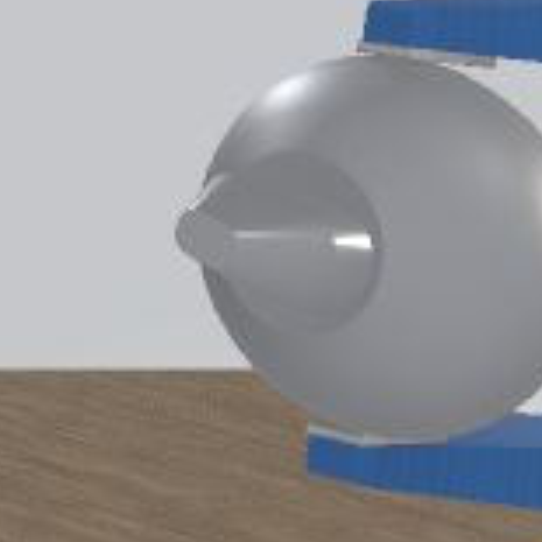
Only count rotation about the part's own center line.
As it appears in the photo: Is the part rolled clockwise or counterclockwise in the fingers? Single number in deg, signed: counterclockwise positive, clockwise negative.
-15
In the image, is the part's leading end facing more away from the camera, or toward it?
toward
